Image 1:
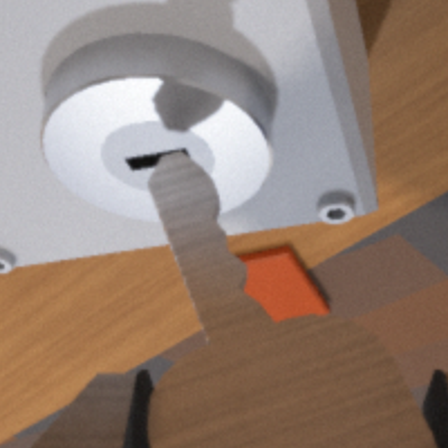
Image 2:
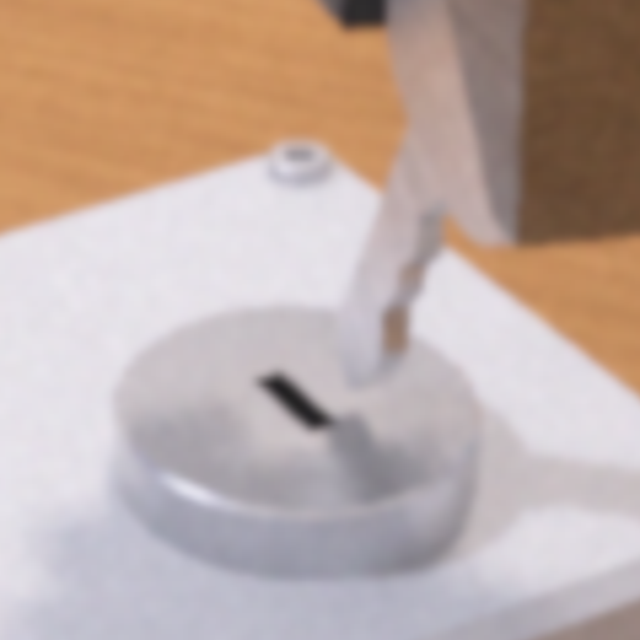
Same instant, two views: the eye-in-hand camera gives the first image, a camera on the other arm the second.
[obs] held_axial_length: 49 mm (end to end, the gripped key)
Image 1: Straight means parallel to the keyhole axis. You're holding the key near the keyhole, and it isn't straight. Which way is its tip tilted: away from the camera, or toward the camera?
away
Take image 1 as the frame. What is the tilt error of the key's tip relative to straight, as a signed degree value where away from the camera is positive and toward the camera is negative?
+9°
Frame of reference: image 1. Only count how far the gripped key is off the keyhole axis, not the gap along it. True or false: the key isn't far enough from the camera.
True
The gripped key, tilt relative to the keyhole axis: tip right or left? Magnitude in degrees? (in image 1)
left, 19 degrees
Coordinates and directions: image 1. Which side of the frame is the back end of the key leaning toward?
Right
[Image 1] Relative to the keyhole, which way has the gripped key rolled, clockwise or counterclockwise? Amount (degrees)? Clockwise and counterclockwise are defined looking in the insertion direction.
clockwise, 13 degrees
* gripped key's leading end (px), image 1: (172, 160)
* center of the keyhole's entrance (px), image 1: (158, 159)
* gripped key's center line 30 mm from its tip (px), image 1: (263, 379)
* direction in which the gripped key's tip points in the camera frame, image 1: [-0.36, -0.81, 0.46]
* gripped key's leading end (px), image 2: (356, 377)
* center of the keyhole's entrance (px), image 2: (295, 402)
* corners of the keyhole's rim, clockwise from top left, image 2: (253, 380), (281, 371), (339, 424), (310, 433)
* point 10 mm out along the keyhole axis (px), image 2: (299, 289)
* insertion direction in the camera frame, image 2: [0.06, 0.86, 0.51]
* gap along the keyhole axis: 3.1 mm
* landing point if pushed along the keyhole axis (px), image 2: (354, 411)
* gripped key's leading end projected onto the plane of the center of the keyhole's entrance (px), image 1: (173, 138)
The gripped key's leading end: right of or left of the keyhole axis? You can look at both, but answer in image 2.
right
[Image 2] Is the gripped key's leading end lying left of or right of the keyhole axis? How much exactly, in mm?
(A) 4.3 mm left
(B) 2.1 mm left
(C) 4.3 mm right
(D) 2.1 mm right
C
